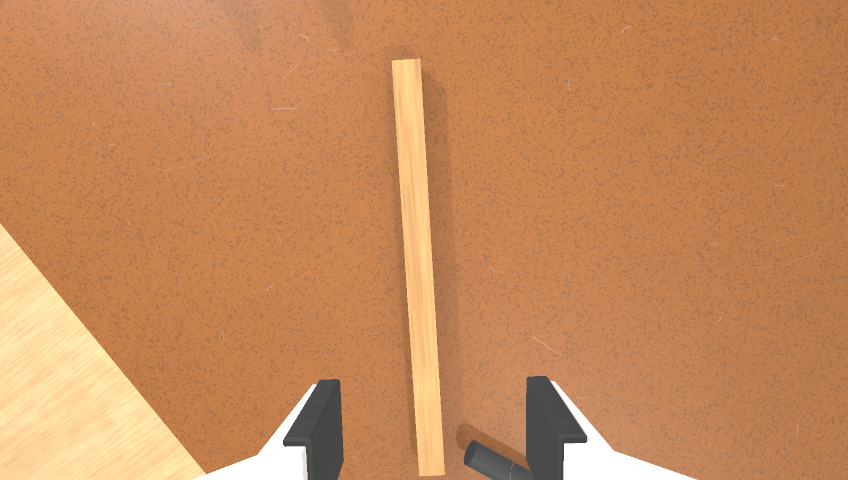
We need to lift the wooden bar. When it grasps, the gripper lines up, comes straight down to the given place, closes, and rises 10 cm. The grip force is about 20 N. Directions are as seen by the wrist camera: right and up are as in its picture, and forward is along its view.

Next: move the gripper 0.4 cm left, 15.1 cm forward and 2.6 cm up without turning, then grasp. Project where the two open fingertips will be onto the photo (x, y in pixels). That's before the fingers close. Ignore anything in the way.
(385, 268) and (456, 267)

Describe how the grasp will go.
It's held firmly, and lifts cleanly.
